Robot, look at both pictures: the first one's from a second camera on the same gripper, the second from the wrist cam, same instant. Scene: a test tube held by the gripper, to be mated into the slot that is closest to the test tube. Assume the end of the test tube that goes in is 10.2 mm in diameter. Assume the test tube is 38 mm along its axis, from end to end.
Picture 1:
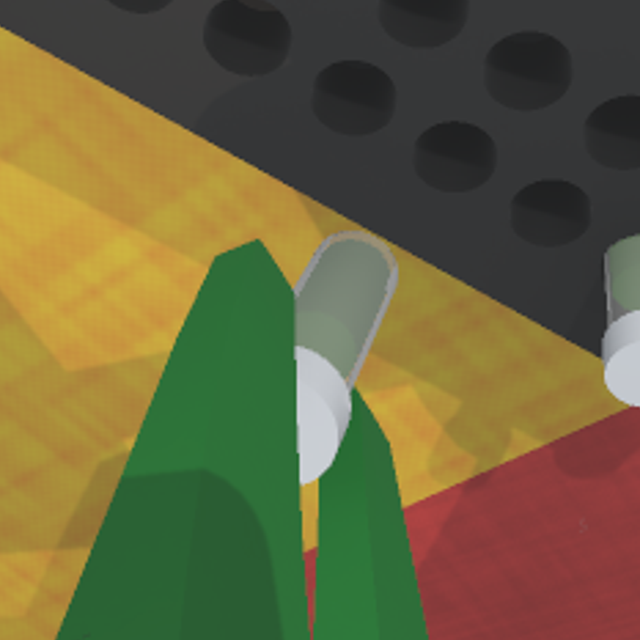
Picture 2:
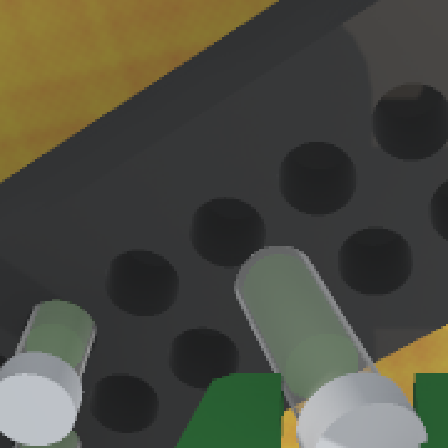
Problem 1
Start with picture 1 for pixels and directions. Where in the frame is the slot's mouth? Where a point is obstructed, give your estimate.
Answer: (353, 98)

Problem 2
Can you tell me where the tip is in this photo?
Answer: (356, 268)

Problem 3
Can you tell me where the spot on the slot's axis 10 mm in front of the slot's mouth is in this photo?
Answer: (346, 142)

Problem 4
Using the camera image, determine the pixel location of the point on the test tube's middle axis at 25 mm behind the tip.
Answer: (307, 365)

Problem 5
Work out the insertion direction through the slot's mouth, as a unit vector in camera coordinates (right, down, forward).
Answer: [0.11, -0.68, 0.72]

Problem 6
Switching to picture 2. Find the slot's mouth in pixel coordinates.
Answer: (317, 179)

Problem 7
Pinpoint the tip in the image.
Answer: (273, 279)

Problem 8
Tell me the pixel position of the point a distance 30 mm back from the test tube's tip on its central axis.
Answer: (345, 408)

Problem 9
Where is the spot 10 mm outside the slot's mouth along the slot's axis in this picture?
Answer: (316, 208)

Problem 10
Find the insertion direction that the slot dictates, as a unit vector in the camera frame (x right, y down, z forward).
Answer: [-0.01, -0.55, 0.83]

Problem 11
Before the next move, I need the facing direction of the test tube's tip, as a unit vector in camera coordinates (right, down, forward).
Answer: [-0.30, -0.53, 0.79]

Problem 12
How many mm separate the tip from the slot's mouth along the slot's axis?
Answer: 29 mm

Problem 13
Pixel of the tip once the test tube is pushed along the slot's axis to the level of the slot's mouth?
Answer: (282, 183)

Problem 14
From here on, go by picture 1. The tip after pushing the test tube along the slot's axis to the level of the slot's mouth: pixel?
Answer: (375, 127)

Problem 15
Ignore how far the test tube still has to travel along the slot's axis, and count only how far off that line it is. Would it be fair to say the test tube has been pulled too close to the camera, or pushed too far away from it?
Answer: pushed

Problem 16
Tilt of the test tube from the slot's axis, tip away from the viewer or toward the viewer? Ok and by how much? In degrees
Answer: away, 14.9 degrees

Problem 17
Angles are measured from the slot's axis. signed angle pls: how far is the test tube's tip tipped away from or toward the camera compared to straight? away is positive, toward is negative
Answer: +14.9°

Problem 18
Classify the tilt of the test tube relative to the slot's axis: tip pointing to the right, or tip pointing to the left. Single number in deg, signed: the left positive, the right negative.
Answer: -8.7

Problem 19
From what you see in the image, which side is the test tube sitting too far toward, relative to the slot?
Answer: The right

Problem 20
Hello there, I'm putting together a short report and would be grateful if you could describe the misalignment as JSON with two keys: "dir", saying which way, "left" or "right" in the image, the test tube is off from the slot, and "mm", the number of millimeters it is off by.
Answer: {"dir": "right", "mm": 3}

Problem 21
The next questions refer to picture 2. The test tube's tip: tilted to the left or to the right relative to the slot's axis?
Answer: left

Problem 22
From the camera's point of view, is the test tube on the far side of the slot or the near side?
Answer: The far side

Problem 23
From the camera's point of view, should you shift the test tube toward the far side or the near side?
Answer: The near side
